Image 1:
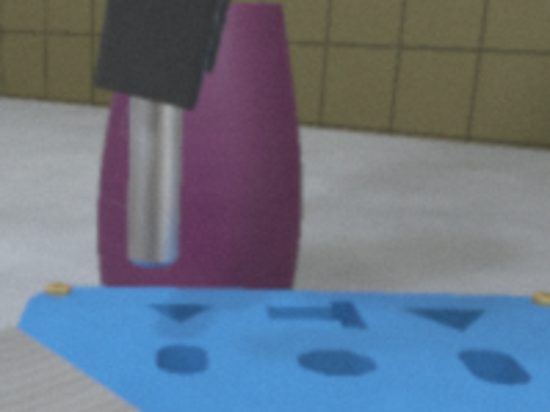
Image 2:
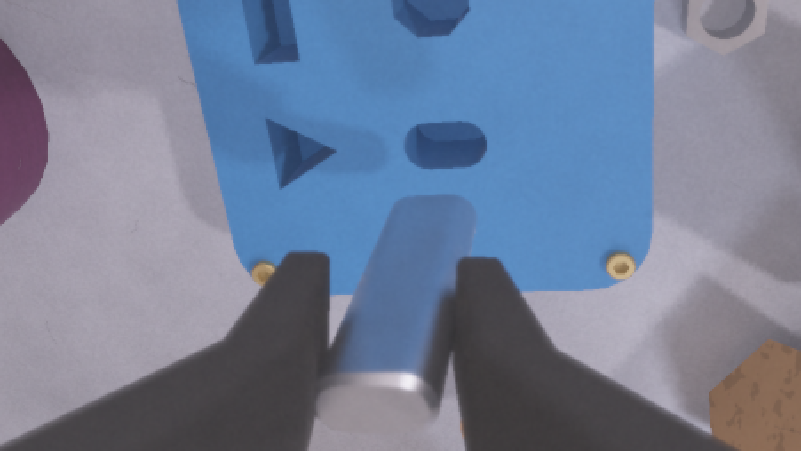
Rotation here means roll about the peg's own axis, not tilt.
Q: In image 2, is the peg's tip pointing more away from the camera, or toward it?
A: away
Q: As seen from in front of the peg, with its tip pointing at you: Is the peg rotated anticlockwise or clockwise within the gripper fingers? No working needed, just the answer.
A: clockwise
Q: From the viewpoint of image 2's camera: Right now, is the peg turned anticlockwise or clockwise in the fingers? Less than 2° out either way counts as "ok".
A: anticlockwise
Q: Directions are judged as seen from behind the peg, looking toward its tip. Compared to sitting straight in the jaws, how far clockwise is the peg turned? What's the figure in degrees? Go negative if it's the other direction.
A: -9
